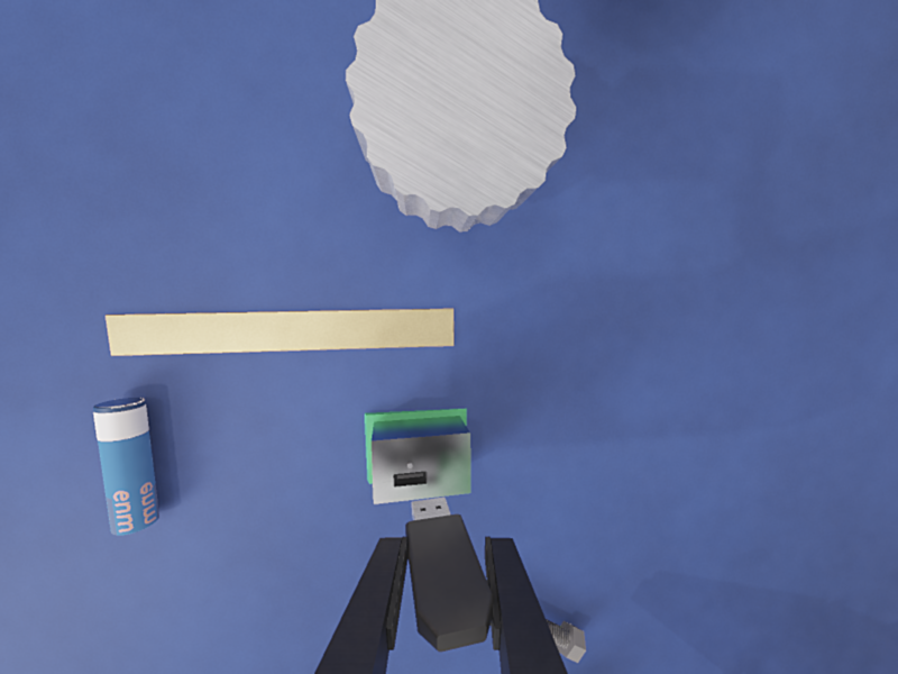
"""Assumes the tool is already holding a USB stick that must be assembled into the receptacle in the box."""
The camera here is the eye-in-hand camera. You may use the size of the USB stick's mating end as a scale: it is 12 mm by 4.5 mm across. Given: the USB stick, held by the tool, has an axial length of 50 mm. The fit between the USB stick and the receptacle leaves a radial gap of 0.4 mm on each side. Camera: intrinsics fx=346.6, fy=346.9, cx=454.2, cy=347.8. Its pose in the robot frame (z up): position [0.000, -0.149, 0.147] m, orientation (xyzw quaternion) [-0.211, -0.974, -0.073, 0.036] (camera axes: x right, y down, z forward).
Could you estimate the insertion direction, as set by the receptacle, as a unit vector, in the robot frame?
[0.07, -0.03, -1.00]
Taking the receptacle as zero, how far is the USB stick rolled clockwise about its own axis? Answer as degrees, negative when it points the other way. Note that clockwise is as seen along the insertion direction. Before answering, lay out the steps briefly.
Across its tip, its midline runs from (411, 507) to (444, 502)
Matched to the receptacle, that would run from (411, 507) to (444, 502)
So it's rolled about 0°
Answer: 0
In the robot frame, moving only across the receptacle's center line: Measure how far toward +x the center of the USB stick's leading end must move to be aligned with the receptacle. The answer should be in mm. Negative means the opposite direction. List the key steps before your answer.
Move to the right ≈ -5.1 mm, along [-0.95, 0.29, -0.08]
Move further from the camera ≈ -6.5 mm, along [0.29, 0.96, -0.01]
x: -5.1 × -0.95 + -6.5 × 0.29 = 3.0 mm
Answer: 3.0
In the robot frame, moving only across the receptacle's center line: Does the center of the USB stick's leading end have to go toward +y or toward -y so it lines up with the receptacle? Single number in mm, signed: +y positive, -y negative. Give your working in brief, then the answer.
Move to the right ≈ -5.1 mm, along [-0.95, 0.29, -0.08]
Move further from the camera ≈ -6.5 mm, along [0.29, 0.96, -0.01]
y: -5.1 × 0.29 + -6.5 × 0.96 = -7.7 mm
Answer: -7.7
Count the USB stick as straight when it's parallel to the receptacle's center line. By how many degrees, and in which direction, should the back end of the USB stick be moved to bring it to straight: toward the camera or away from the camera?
2°, toward the camera
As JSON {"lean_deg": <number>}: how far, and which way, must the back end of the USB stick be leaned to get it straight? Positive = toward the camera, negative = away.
{"lean_deg": 2}
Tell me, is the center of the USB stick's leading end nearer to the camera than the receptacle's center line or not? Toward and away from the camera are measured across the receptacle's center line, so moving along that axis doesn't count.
No
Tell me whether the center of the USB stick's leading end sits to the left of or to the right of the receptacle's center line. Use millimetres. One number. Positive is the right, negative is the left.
5.1
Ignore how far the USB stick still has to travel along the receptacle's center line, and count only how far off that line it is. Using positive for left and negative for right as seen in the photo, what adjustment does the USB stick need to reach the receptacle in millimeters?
+5.1 mm
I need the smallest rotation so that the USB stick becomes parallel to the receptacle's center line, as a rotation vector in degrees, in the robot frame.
[3, 2, 0]
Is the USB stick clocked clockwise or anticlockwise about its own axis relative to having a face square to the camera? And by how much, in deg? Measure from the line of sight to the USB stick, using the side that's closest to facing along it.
Clockwise, 12 degrees
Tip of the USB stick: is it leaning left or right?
Left.
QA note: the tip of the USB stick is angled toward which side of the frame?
Left
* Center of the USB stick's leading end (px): (428, 504)
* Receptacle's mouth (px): (410, 479)
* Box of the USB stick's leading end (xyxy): [411, 496, 444, 512]
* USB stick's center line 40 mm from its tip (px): (452, 600)
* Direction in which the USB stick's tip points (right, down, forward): [-0.22, -0.15, 0.96]
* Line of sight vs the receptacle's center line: 28 degrees
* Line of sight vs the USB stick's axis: 34 degrees
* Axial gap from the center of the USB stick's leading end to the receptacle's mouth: 8.5 mm
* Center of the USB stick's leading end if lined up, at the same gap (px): (411, 491)
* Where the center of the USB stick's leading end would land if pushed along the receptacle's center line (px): (426, 492)
